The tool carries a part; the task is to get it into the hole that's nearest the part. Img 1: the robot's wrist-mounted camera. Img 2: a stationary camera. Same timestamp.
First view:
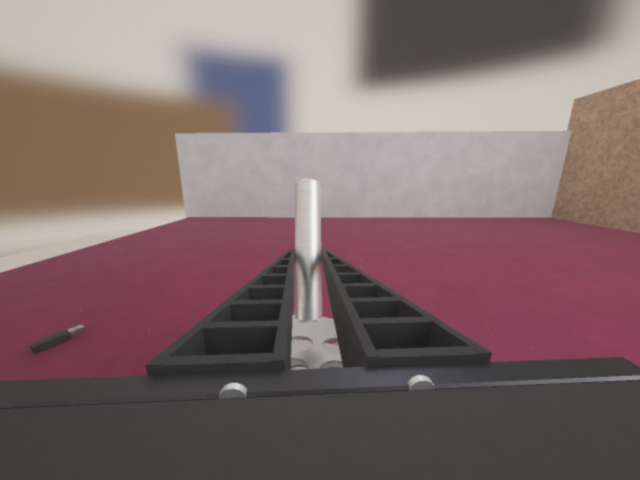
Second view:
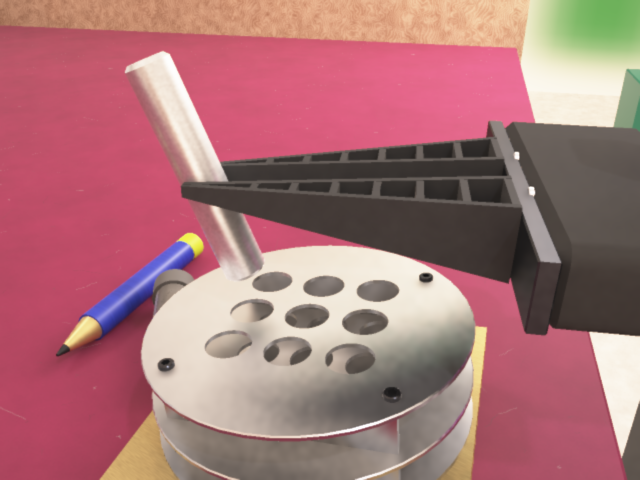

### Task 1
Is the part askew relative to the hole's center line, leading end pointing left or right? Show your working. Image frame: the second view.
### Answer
Leading end at (247, 272)
50 mm back along its center line: (191, 156)
If it were straight, that would be at (229, 150)
The difference has a component of 38.5 px left
At about 2.8 px/mm, that's 38.5 / 2.8 = 13.8 mm
Its tail end leans asin(13.8 / 50) = 16° that way, so its leading end points right
So: Right
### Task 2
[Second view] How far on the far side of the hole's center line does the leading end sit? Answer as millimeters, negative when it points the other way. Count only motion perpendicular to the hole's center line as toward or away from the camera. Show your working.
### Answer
The second view: leading end at (247, 272), hole at (252, 310)
The first view: leading end at (308, 320), hole at (298, 343)
Let g be the gap along the axis, d the offset away from the second view's camera, and s the offset to the right in the second view
s ≈ 0.2 mm
In the second view it looks 15.0 mm out along the axis: 0.85 g + 0.52 d = 15.0
In the first view it looks 5.9 mm across the axis (right is positive): 0.95 d + 0.3 s = 5.9
Solving: g = 13.9 mm, d = 6.1 mm
So: 6.1
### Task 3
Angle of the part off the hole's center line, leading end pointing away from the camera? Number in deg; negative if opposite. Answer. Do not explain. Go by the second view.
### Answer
-6
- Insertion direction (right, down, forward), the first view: [-0.01, 0.99, 0.17]
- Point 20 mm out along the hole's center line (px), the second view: (245, 265)
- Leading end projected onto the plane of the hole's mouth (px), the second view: (251, 302)
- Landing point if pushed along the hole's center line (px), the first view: (308, 341)
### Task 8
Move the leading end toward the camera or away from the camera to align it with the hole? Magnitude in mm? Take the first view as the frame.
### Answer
1.7 mm toward
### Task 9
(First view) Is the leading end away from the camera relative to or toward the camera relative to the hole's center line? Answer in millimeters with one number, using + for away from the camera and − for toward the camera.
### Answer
1.7
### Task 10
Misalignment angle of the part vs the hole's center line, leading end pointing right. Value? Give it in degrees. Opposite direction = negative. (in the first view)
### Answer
0
